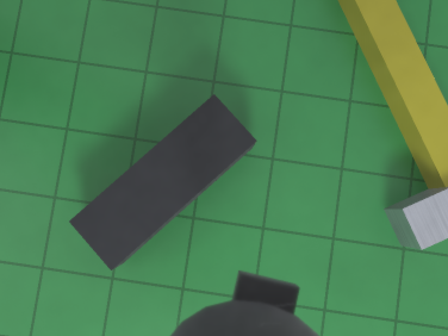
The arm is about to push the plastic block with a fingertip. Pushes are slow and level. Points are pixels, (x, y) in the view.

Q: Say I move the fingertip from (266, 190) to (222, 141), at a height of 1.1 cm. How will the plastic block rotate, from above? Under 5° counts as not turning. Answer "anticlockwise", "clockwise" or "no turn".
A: anticlockwise
